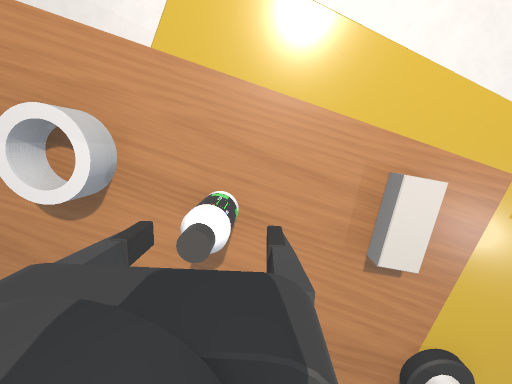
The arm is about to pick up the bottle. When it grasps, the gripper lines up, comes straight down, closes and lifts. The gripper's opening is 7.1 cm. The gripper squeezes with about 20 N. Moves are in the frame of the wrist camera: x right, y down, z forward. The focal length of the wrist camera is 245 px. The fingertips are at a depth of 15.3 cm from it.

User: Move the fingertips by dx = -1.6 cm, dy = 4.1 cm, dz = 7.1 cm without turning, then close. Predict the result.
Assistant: The fingers miss it, and close on air.
